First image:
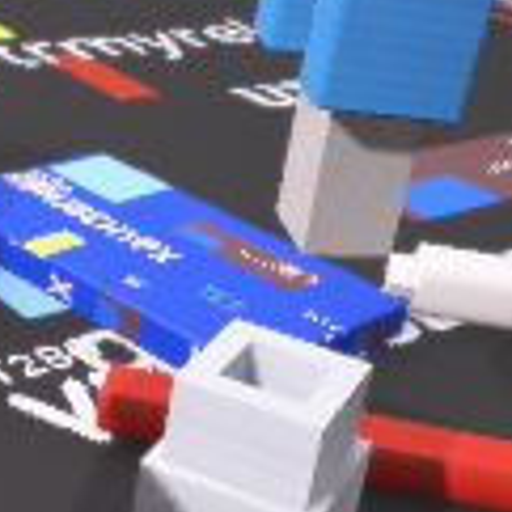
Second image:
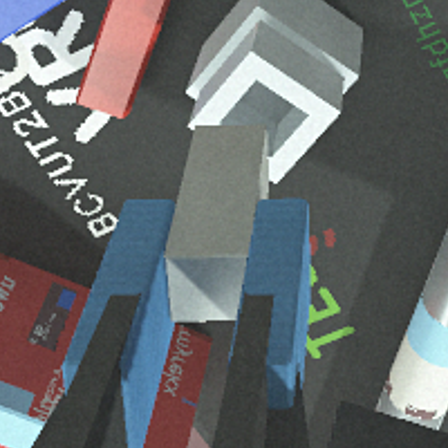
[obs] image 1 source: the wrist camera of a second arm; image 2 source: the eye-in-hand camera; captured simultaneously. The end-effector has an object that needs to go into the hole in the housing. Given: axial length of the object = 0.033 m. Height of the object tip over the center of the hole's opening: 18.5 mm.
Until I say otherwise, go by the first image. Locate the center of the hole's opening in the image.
(276, 370)
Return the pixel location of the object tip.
(331, 235)
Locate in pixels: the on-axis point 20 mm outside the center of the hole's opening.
(303, 231)
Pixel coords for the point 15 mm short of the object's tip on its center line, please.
(354, 127)
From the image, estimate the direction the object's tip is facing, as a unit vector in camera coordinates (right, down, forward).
[-0.15, 0.88, 0.46]
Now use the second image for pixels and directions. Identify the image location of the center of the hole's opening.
(263, 119)
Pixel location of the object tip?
(233, 153)
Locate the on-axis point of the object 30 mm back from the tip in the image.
(211, 276)
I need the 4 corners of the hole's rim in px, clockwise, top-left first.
(256, 79), (309, 115), (271, 158), (218, 123)
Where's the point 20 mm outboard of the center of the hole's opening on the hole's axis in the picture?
(248, 184)
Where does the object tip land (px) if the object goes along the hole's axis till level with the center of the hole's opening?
(248, 96)
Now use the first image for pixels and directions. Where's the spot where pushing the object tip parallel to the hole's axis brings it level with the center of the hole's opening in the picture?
(306, 360)
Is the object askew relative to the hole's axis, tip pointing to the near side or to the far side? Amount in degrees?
far side, 2.8°
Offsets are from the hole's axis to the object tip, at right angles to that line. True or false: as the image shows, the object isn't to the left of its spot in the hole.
True
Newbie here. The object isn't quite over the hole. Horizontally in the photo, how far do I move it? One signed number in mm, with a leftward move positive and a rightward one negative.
+3.6 mm
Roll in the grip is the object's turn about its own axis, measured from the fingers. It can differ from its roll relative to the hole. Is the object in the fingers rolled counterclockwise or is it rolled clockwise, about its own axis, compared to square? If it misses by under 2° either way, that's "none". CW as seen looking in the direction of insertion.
none
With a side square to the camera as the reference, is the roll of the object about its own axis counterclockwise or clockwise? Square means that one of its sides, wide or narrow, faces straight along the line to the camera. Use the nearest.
counterclockwise
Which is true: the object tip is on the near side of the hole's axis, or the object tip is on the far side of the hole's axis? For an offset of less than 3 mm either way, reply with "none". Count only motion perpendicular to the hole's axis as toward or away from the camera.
far side
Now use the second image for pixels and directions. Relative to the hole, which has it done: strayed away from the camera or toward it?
toward
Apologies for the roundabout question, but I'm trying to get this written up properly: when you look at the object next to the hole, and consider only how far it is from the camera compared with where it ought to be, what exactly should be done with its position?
Move it farther from the camera
